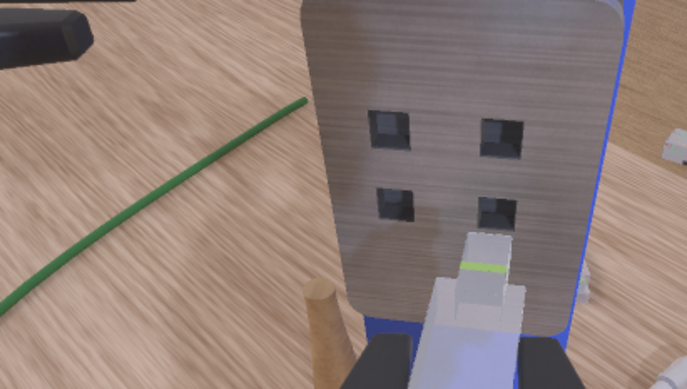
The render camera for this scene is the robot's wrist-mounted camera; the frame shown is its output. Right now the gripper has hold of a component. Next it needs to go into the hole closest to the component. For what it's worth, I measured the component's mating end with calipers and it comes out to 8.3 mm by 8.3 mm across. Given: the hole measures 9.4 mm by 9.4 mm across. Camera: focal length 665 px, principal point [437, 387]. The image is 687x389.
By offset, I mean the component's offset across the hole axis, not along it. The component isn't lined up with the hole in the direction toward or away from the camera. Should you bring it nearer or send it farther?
Farther
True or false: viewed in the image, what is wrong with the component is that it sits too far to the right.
True
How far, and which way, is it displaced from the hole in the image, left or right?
2.0 mm right
